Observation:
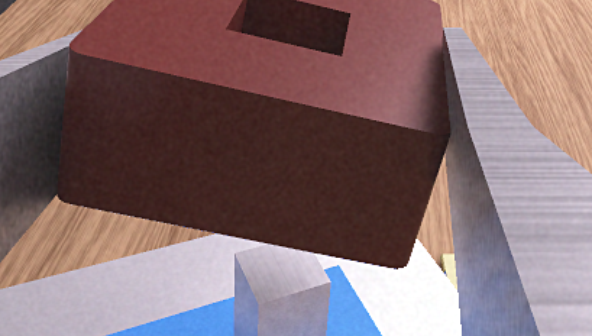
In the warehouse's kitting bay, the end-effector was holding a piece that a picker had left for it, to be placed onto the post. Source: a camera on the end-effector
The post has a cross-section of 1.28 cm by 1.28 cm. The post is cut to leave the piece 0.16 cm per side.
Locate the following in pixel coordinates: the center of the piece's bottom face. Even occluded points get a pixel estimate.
(266, 143)
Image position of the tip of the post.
(282, 267)
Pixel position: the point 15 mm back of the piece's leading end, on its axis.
(284, 59)
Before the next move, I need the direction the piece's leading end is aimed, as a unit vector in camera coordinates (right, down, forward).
[-0.26, 0.88, 0.39]
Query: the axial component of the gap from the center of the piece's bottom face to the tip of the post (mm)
26
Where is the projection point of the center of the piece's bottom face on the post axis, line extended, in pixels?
(288, 141)
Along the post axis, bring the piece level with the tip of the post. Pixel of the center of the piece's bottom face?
(262, 270)
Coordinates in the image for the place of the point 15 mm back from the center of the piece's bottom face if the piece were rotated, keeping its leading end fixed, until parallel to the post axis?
(269, 59)
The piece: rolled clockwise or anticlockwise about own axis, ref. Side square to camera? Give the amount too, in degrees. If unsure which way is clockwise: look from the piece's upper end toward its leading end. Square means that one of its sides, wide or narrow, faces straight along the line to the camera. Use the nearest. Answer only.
4 degrees clockwise
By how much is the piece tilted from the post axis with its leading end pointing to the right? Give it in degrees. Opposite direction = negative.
-8
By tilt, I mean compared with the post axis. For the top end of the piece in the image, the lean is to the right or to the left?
right
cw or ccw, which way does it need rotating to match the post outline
ccw
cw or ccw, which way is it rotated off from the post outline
cw
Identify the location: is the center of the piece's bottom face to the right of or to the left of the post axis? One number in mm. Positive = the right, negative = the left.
-3
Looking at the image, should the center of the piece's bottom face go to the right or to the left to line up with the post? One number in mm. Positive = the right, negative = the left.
3
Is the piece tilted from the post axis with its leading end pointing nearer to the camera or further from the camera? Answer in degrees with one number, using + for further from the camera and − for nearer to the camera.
-2
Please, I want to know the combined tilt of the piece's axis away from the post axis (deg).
9
